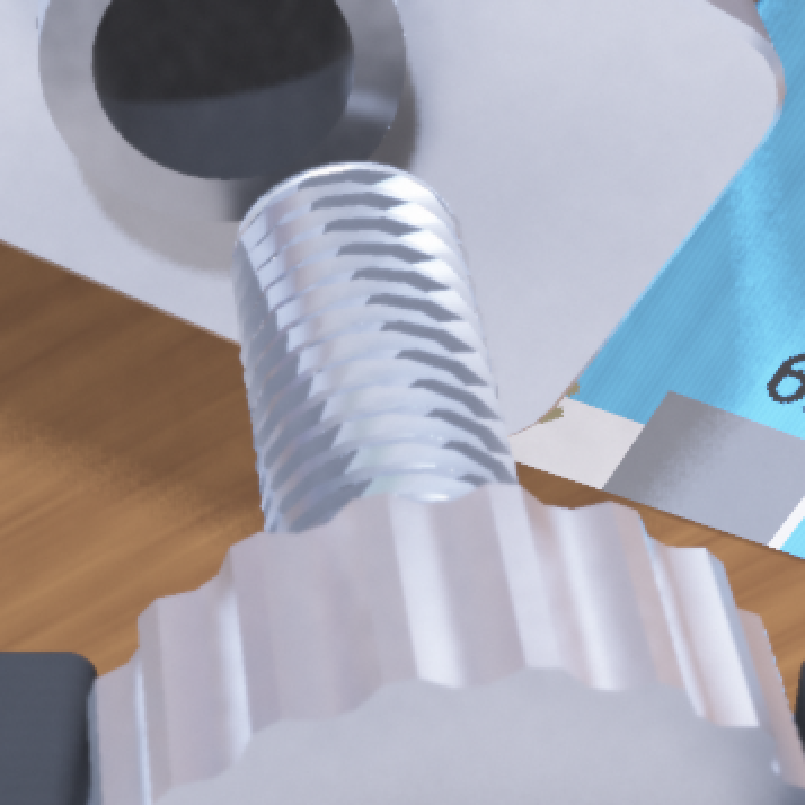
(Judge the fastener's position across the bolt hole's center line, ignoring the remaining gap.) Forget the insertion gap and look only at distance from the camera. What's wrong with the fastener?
Too far from the camera.

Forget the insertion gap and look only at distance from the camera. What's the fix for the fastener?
Move it toward the camera.

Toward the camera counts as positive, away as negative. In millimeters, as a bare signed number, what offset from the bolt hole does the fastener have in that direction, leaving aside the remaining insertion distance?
-13.2

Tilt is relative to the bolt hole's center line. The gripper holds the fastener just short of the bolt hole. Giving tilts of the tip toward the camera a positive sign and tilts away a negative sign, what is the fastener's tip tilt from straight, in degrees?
+5°

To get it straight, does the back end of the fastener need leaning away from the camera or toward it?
Toward the camera

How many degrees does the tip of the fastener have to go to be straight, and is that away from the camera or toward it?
5°, away from the camera

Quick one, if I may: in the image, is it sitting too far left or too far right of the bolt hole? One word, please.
right
